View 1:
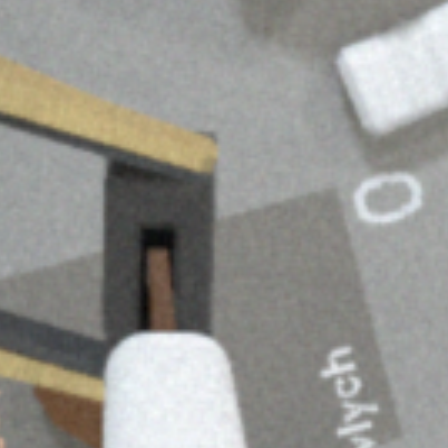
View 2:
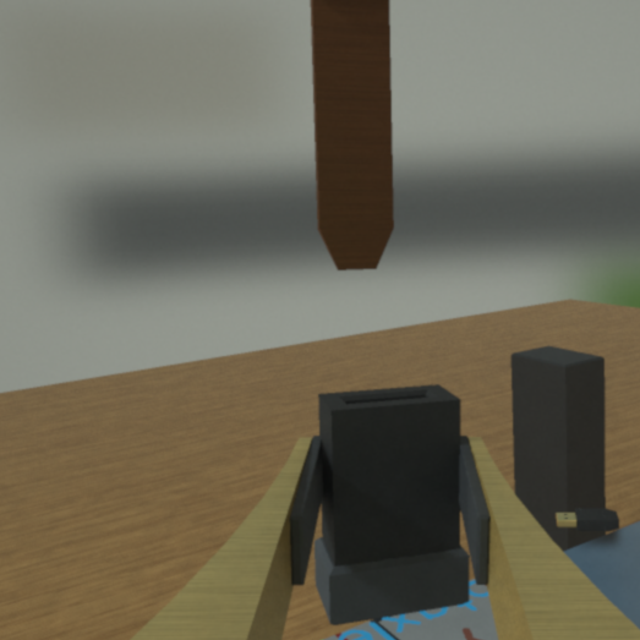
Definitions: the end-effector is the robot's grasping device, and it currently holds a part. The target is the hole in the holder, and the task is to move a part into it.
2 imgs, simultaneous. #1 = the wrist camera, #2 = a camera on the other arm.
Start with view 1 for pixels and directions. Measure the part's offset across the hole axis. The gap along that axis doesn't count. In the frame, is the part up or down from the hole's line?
It's up from the line in the frame.

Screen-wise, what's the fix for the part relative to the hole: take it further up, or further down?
Take it further down on the screen.

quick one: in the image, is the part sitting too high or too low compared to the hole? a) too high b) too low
a

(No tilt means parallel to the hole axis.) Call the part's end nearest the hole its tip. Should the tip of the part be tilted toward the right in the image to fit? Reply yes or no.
yes

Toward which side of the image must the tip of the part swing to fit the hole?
Right

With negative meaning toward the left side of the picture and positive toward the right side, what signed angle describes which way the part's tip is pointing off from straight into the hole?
-2°
